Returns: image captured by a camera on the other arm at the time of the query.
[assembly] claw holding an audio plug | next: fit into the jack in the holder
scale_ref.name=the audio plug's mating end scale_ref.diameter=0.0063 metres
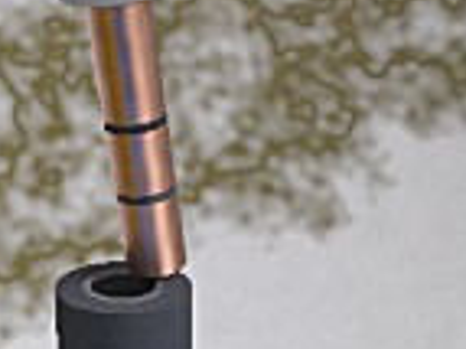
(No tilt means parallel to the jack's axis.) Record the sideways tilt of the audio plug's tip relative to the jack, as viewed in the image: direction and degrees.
Right, 8°
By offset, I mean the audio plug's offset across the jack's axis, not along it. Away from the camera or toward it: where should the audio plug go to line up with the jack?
Toward it
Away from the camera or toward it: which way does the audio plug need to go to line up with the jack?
toward
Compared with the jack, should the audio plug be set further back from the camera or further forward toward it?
Further forward
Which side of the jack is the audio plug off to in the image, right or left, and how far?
Right, 3.7 mm
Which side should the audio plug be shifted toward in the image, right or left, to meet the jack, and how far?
Left, 3.7 mm
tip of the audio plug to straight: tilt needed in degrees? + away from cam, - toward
-4°
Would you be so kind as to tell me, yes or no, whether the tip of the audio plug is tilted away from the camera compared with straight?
Yes
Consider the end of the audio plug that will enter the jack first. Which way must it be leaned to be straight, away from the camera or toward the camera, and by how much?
Toward the camera, 4°
